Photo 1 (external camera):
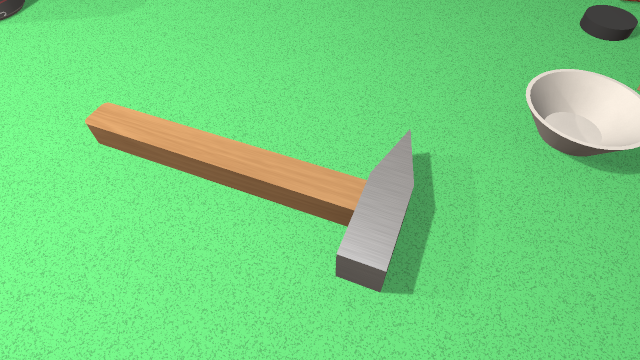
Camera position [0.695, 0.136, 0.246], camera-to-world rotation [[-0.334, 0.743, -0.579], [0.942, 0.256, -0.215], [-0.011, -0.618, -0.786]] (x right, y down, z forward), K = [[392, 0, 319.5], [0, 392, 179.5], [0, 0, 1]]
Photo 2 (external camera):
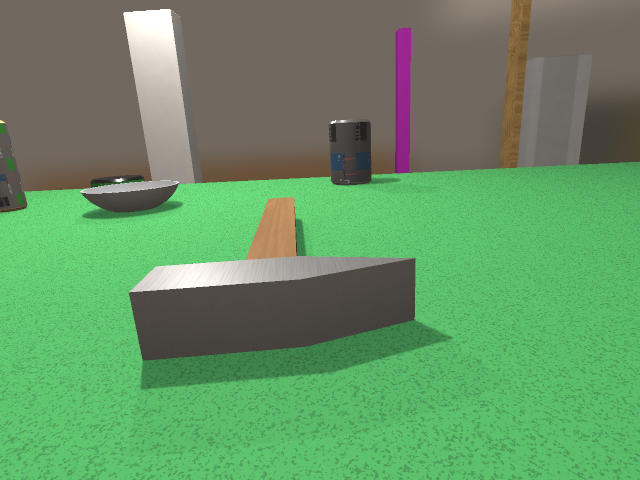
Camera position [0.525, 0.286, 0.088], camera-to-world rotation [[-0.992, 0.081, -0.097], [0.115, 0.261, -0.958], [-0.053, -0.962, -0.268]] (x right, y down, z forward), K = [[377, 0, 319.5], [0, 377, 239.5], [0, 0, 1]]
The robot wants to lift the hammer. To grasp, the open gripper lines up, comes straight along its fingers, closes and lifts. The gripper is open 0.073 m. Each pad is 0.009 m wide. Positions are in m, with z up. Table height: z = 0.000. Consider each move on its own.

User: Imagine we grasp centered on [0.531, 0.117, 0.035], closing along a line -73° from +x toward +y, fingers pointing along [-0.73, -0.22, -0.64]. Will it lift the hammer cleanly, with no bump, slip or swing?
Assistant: No

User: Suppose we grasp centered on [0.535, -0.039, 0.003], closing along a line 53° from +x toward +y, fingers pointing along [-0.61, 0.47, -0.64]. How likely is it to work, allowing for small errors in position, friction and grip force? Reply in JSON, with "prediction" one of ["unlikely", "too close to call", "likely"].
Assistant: {"prediction": "unlikely"}
